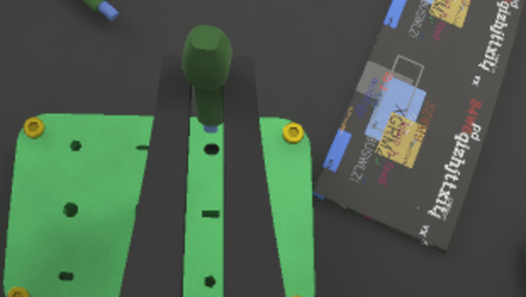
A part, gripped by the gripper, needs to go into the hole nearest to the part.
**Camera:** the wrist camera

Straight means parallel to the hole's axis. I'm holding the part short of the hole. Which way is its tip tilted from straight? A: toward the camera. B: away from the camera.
A

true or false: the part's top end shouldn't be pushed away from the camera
true

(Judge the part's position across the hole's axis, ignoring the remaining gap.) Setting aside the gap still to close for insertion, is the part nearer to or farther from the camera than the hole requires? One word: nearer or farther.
nearer

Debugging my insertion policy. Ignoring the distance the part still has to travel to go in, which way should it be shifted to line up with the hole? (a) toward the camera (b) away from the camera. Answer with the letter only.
b
